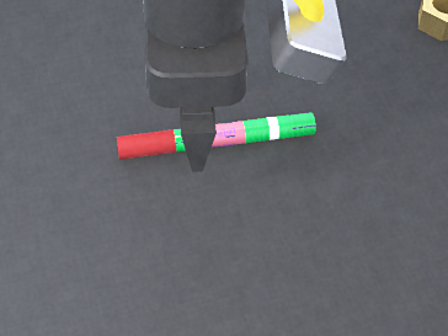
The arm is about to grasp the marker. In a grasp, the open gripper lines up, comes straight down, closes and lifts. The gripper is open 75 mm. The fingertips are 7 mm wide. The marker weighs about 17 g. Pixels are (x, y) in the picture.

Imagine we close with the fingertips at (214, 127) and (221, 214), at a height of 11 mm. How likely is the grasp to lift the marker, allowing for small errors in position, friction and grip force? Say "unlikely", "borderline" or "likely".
unlikely
